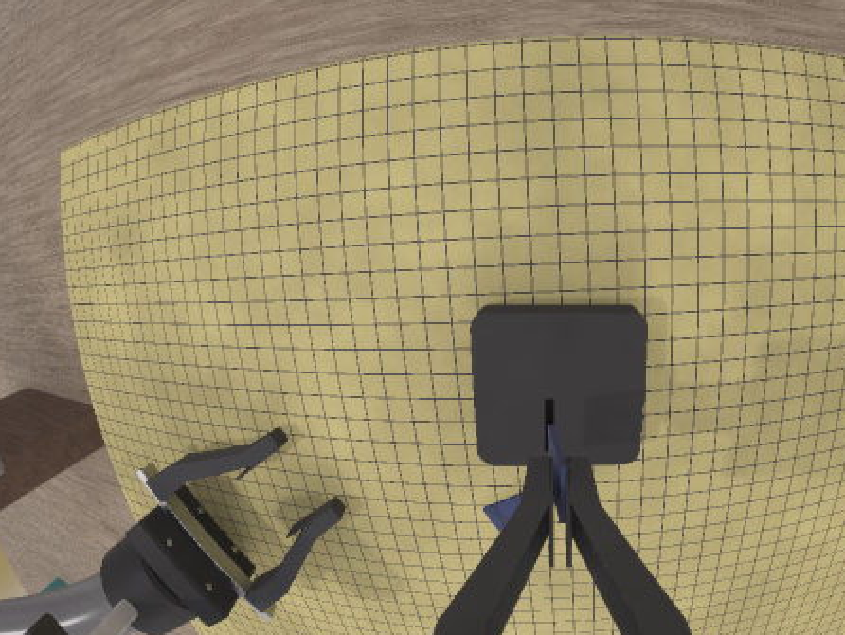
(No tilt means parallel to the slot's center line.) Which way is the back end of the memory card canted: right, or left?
It's canted right.
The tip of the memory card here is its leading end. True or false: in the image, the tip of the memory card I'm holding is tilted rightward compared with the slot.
False
